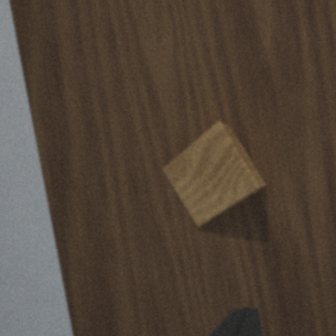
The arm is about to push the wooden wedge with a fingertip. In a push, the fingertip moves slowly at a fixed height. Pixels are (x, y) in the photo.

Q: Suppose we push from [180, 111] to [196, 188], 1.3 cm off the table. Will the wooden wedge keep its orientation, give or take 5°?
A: No
